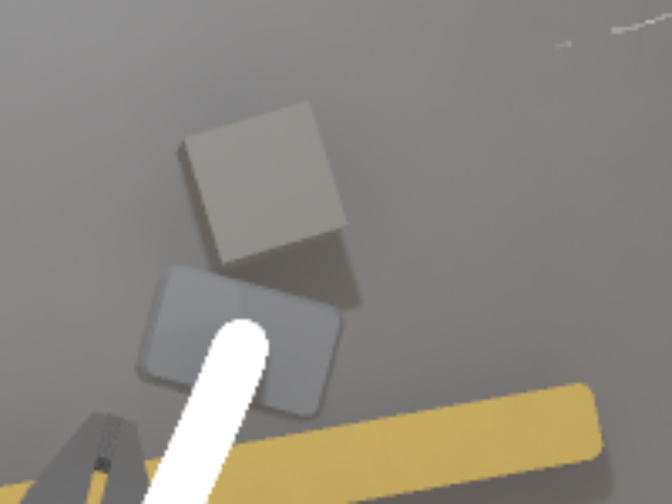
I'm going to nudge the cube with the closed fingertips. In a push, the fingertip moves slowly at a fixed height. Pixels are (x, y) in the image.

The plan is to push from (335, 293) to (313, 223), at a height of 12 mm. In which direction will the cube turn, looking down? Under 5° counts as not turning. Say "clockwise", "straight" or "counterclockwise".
counterclockwise
